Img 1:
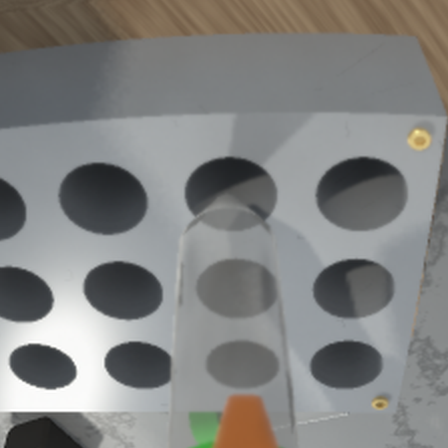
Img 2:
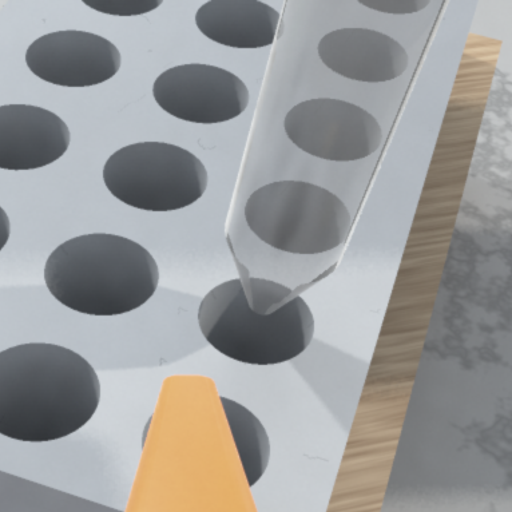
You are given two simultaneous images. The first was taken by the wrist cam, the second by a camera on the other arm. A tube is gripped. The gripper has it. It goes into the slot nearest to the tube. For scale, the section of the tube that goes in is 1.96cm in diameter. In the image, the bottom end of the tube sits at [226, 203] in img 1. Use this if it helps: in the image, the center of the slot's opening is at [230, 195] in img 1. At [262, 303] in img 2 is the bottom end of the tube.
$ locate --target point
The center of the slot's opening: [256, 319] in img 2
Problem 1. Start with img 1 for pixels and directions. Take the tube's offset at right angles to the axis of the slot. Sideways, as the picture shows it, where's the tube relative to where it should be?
Too far left
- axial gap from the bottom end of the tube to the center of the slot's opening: 3.6 mm
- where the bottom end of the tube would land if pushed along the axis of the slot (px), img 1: [227, 194]
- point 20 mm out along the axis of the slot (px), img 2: [273, 236]
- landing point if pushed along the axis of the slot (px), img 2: [259, 317]
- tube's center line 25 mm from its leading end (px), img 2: [295, 205]
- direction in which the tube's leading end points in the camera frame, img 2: [-0.14, 0.53, 0.83]
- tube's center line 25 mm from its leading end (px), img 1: [228, 271]
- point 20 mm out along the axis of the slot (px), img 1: [226, 253]

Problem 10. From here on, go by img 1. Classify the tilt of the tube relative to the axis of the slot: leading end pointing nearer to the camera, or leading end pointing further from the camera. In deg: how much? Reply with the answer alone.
further, 6°

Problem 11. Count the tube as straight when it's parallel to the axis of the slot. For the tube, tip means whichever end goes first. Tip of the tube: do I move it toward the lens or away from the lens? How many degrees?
Toward the lens, 6°

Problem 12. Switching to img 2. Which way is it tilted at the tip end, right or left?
left
